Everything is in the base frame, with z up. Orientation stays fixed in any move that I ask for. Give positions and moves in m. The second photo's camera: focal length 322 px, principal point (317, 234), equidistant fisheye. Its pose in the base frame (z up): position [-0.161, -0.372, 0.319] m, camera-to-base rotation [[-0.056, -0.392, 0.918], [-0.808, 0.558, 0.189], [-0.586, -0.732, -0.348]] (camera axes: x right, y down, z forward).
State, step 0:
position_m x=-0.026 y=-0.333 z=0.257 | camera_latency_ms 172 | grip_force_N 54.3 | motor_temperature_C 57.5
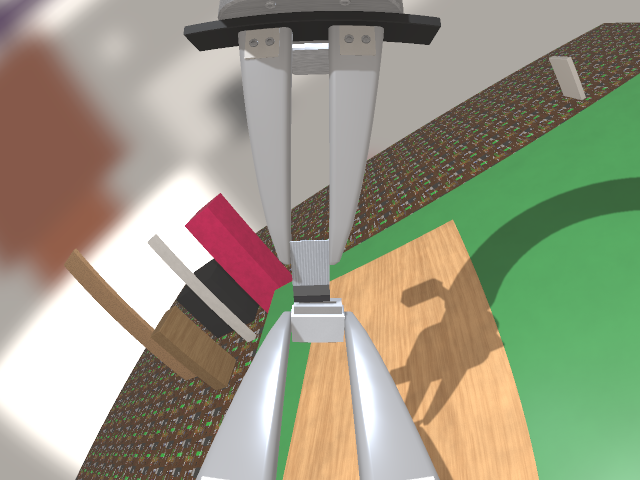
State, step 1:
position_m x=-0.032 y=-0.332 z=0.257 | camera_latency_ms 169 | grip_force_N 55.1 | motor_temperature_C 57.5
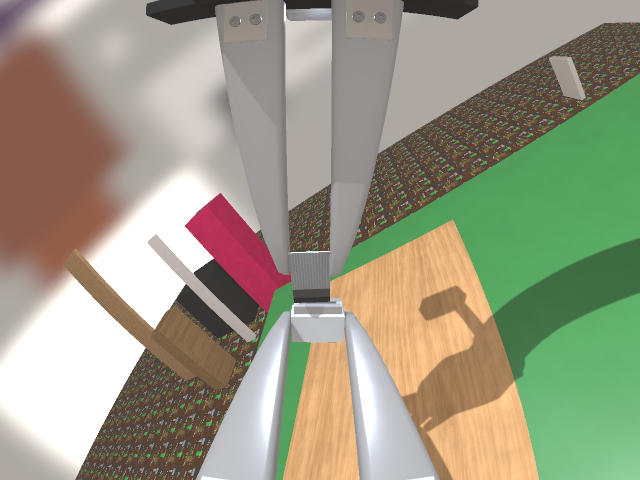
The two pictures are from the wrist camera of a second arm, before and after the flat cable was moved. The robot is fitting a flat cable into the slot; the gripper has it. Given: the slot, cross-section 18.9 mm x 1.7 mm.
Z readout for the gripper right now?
0.257

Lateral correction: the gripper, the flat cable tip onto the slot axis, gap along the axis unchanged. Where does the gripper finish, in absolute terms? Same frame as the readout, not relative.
x=-0.030 y=-0.335 z=0.255

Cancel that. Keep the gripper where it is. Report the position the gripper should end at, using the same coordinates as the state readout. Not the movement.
x=-0.032 y=-0.332 z=0.257

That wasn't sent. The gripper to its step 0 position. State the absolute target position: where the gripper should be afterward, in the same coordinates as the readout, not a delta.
x=-0.026 y=-0.333 z=0.257
